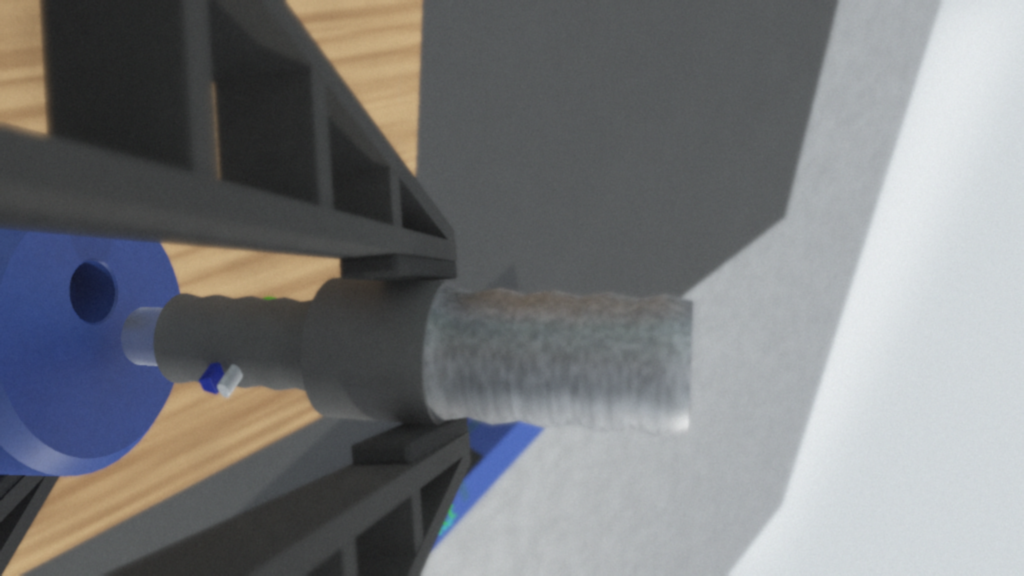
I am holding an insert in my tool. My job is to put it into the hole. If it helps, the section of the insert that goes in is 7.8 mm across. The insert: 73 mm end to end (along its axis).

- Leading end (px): [140, 335]
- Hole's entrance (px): [94, 291]
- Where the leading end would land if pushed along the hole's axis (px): [115, 336]
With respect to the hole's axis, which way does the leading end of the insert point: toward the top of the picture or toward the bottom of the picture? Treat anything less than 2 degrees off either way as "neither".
Up
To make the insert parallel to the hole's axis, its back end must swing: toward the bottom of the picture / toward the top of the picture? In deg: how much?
3.6 degrees up
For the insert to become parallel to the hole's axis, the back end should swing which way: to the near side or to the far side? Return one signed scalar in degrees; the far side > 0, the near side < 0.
+0.3
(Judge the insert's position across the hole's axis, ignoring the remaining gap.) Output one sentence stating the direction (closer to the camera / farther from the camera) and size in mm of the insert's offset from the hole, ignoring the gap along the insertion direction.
The insert is 3.7 mm farther from the camera.
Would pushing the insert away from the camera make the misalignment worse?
Yes
